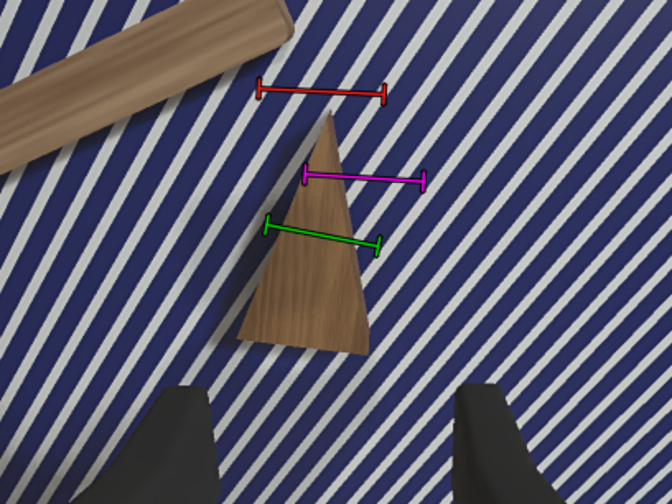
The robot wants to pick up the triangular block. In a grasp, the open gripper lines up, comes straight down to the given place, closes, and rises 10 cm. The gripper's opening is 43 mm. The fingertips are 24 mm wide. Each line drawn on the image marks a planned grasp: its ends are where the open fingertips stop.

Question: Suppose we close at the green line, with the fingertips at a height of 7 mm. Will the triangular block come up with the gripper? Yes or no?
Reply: Yes
